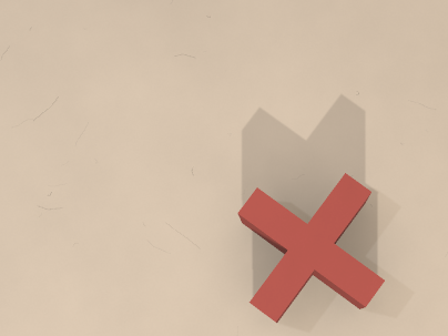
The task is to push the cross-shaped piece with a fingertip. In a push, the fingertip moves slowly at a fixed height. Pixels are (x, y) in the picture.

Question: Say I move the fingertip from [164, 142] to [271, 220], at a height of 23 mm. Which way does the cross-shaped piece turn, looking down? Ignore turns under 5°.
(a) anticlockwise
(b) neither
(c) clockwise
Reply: b
